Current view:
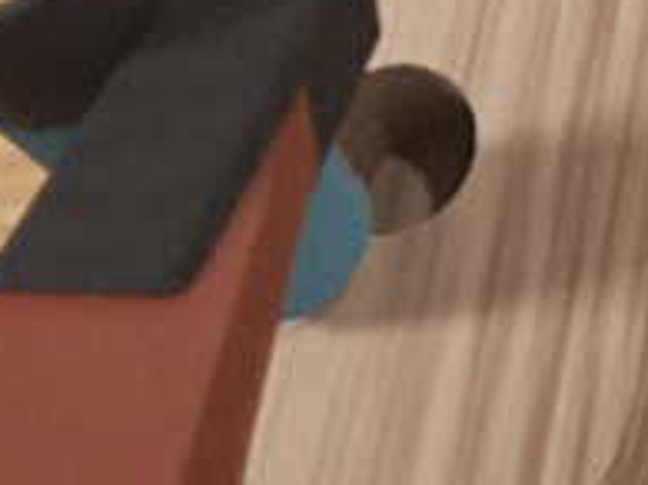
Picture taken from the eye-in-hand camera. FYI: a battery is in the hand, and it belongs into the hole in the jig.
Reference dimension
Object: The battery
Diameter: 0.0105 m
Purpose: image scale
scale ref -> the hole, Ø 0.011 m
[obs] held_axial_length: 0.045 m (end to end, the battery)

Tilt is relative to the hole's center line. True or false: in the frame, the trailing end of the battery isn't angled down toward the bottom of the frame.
True
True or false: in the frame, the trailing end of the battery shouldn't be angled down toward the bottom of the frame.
False
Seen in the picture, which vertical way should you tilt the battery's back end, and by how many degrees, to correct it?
Down, 6°
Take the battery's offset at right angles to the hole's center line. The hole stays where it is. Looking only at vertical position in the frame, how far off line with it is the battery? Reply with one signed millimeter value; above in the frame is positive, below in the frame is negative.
-6 mm
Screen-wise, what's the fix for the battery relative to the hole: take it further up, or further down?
Take it further up on the screen.
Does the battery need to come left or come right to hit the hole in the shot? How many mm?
Right, 5 mm
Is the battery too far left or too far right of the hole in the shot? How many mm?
Left, 5 mm
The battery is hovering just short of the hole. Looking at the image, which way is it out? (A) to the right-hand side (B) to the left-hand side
B
